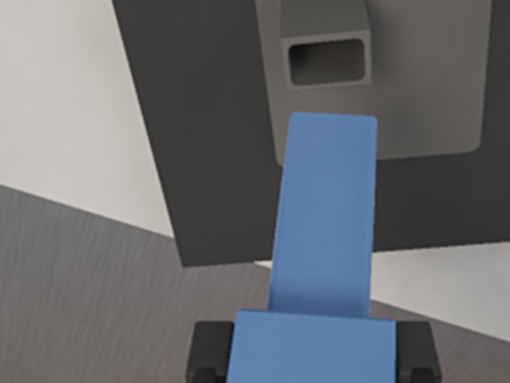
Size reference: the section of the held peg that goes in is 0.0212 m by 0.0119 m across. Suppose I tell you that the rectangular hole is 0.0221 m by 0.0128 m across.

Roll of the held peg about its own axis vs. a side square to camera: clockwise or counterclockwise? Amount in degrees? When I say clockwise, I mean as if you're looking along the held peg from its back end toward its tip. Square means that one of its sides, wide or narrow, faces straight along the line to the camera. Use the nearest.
Counterclockwise, 1.5°

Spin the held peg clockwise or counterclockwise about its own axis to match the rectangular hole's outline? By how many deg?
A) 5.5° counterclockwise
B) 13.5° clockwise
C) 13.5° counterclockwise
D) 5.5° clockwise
A

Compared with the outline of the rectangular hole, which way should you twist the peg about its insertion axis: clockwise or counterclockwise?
Twist it counterclockwise.

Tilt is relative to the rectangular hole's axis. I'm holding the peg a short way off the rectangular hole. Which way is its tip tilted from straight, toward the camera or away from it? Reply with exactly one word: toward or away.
toward

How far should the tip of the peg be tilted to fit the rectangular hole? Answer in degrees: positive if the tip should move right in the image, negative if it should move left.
-7.4°

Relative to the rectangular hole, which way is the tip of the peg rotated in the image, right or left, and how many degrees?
Right, 7.4 degrees
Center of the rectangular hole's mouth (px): (326, 62)
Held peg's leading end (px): (332, 130)
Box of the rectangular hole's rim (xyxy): [286, 37, 365, 86]
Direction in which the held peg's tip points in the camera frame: [0.08, -0.87, 0.49]
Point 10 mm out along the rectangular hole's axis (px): (328, 77)
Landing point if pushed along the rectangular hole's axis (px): (326, 62)
